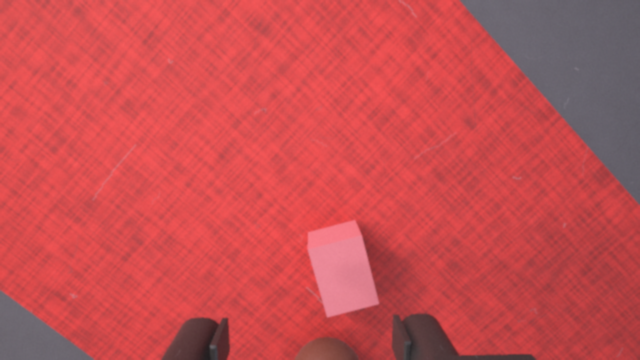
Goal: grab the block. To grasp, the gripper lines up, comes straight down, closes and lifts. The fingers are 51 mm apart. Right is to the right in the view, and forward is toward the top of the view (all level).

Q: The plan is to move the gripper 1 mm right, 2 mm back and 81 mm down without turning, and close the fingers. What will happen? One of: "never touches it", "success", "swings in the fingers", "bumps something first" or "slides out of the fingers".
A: bumps something first

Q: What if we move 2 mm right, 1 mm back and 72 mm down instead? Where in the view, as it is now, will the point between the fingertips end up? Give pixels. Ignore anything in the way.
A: (314, 248)

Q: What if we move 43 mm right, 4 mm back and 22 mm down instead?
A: (423, 303)

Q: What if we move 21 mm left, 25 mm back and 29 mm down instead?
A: (259, 344)

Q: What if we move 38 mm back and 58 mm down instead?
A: (311, 331)

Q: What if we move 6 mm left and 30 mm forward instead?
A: (292, 241)

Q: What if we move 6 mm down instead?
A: (311, 320)
